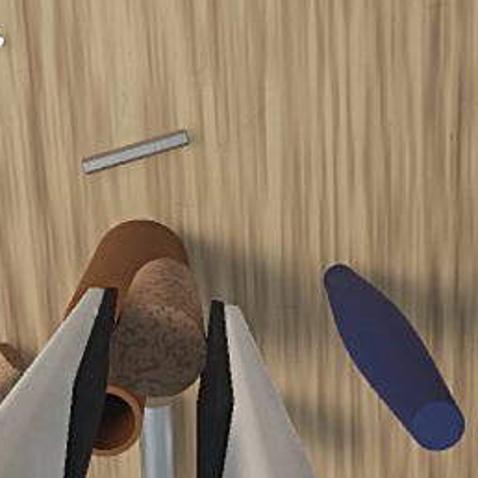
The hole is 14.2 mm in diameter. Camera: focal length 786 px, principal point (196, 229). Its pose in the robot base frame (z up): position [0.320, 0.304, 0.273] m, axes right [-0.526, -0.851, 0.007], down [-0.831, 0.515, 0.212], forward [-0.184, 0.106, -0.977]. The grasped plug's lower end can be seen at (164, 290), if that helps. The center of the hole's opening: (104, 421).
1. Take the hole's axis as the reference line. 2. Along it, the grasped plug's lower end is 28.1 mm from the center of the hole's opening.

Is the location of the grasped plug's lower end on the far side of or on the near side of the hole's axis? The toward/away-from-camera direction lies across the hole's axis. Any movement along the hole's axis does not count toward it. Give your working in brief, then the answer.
Tip at (164, 290), hole at (104, 421)
Gap along the axis ≈ 28.1 mm
Pushed straight in, it lands at (169, 252)
Its miss has a component of 177.7 px to the near side
Scale that way ≈ 4.31 px/mm
Offset = 177.7 / 4.31 = 41.2 mm
Final answer: near side
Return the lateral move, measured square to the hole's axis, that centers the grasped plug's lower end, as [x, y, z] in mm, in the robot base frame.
[-25.4, 33.2, 0.0]
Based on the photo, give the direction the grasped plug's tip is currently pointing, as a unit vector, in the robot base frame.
[0.02, -0.02, -1.00]
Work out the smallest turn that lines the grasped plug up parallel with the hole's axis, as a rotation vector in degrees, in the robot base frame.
[1, 1, 0]
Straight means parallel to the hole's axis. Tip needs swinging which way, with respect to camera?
Away from the camera.
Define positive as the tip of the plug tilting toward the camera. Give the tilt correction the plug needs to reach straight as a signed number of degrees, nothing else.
-2
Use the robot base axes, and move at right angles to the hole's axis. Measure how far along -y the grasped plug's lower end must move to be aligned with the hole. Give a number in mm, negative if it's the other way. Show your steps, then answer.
Move right ≈ -6.9 mm, along [-0.68, -0.73, 0.00]
Move to the far side ≈ 41.3 mm, along [-0.73, 0.68, 0.00]
y: -6.9 × -0.73 + 41.3 × 0.68 = 33.1 mm
Final answer: -33.1
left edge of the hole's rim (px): (73, 415)
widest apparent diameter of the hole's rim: 63 px
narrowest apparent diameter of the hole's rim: 58 px
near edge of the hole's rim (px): (109, 392)
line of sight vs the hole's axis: 27°
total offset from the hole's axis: 41.8 mm
